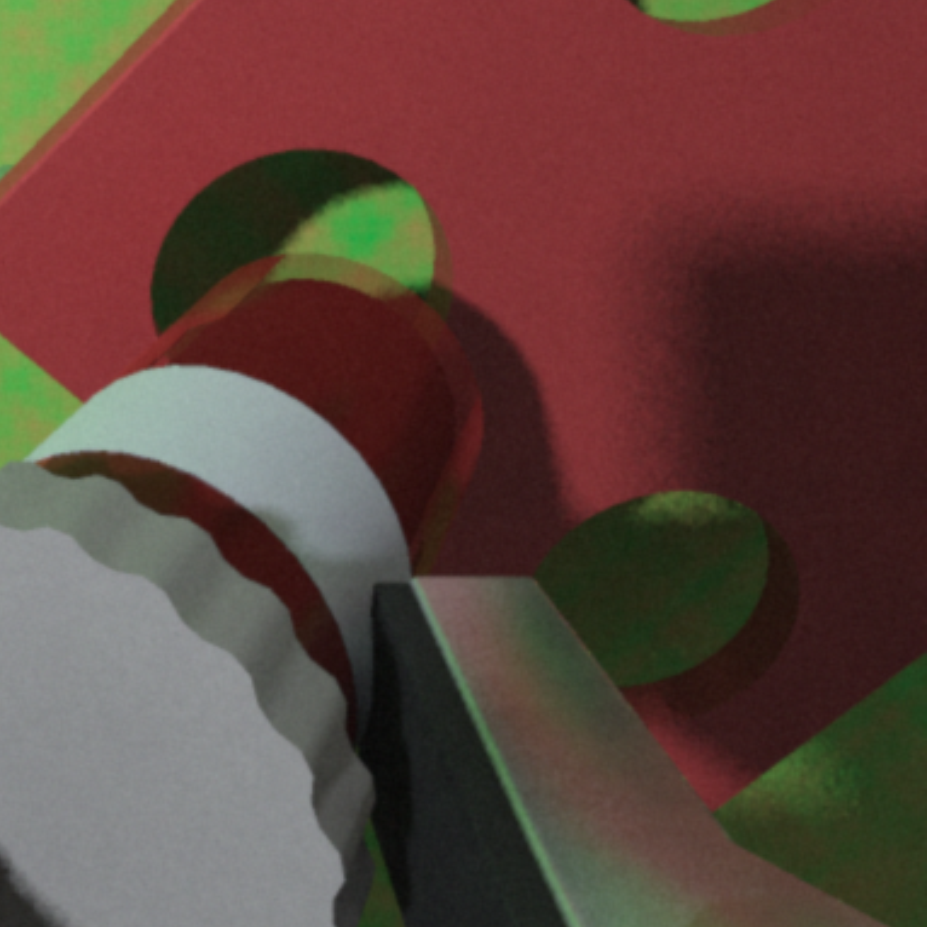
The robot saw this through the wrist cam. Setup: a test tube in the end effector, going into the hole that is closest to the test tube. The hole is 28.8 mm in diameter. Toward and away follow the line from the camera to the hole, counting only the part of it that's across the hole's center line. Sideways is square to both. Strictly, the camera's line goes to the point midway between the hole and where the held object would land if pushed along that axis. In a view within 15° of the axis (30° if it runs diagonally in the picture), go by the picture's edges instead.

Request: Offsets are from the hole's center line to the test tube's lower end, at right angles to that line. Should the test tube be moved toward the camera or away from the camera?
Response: toward the camera
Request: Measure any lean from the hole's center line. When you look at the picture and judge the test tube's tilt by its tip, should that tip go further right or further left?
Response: The tip should go further left.
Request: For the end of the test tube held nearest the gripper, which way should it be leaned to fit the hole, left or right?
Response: right
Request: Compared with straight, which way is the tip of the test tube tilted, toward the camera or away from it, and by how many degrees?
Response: Away from the camera, 16°
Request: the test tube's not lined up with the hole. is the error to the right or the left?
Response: to the left
